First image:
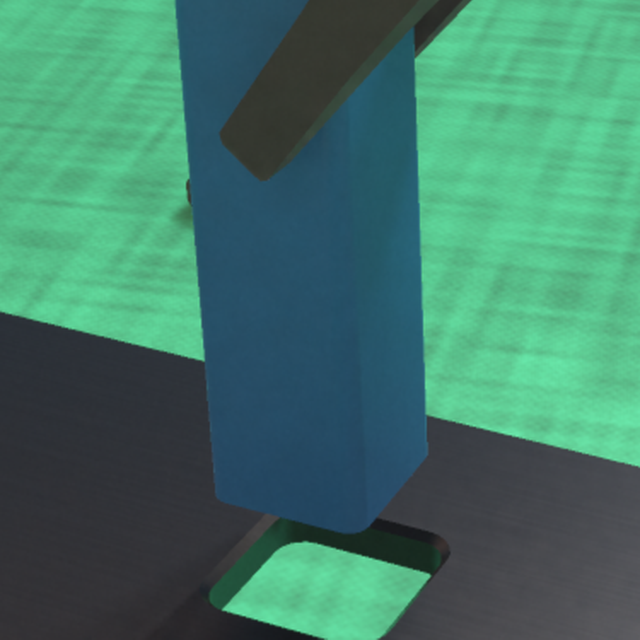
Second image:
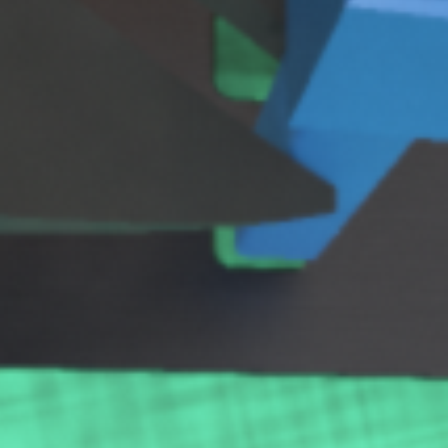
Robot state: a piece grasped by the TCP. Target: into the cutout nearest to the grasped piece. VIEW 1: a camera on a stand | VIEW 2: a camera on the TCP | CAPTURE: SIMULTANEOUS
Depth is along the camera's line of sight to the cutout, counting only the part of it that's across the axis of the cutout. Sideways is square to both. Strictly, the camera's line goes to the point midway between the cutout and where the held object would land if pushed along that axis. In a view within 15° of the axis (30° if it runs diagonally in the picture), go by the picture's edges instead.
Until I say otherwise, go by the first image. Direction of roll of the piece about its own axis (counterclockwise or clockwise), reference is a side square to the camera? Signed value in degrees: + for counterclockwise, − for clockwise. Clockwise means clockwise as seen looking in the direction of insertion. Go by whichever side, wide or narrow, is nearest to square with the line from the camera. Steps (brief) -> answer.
Across its leading end, its midline runs from [249, 454] to [398, 491]
Square to the camera, that would run from [238, 478] to [406, 467]
So it's rolled about 29° clockwise
Answer: -29
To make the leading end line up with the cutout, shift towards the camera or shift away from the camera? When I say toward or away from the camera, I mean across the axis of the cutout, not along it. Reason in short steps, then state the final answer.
The first image: leading end at [322, 472], cutout at [326, 569]
The second image: leading end at [277, 215], cutout at [263, 219]
Let g be the gap along the axis, d the offset away from the first image's camera, and s the offset to the right in the first image
s ≈ -0.1 mm
In the first image it looks 8.6 mm out along the axis: 0.82 g + 0.57 d = 8.6
In the second image it looks 1.7 mm across the axis (right is positive): 0.85 d - 0.52 s = 1.7
Solving: g = 9.1 mm, d = 1.9 mm
Answer: Towards
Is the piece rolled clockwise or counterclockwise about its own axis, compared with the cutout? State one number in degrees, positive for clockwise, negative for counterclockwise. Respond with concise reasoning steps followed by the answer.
Across its leading end, its midline runs from [249, 454] to [398, 491]
Matched to the cutout, that would run from [249, 454] to [398, 491]
So it's rolled about 0°
Answer: 0
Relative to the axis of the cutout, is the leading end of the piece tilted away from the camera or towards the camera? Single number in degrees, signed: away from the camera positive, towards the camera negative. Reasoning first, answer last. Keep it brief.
If it were straight, the piece would be seen about 57° from end-on
It's seen about 56° from end-on
Its top leans 57 - 56 = 1° towards the camera, so its leading end points away from the camera
Answer: 1
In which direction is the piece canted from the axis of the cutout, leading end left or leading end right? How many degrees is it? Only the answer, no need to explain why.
1 degree right
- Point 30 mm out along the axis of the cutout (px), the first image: [318, 279]
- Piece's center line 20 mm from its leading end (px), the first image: [311, 280]
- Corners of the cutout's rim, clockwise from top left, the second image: [216, 170], [308, 176], [309, 268], [216, 264]
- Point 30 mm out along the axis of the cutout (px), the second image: [293, 168]
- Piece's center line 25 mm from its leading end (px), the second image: [306, 165]
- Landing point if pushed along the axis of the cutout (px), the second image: [268, 229]
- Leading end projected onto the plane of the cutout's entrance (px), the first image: [325, 557]
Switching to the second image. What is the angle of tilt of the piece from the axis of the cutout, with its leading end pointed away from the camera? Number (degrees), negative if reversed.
-2
